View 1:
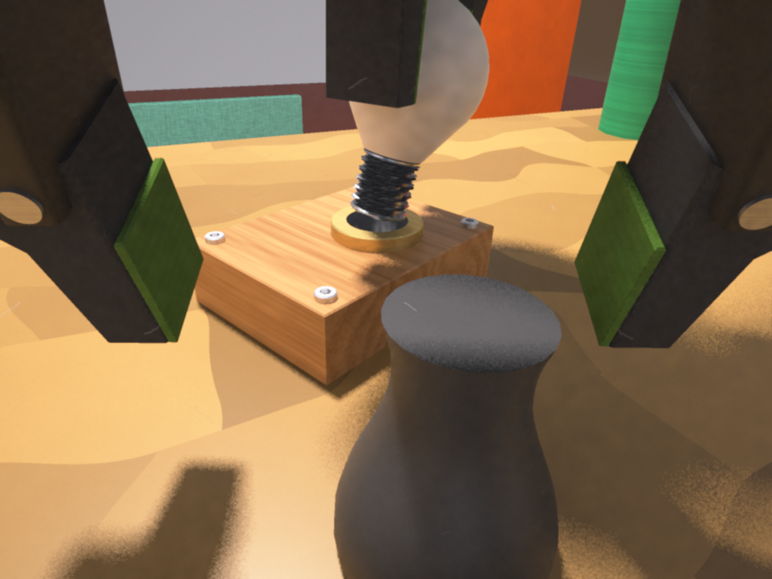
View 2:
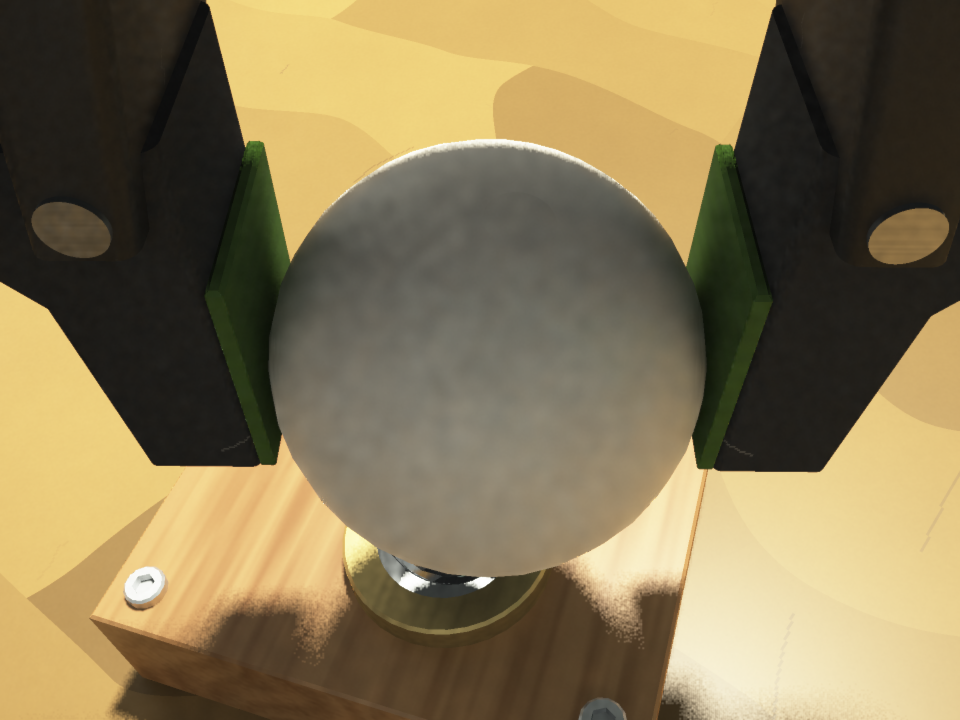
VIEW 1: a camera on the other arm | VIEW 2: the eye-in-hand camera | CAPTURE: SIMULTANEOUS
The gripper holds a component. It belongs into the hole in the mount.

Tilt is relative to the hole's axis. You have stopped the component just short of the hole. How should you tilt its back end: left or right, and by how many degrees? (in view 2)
Left, 9°
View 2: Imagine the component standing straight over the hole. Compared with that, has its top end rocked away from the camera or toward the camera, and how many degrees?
Toward the camera, 12 degrees.
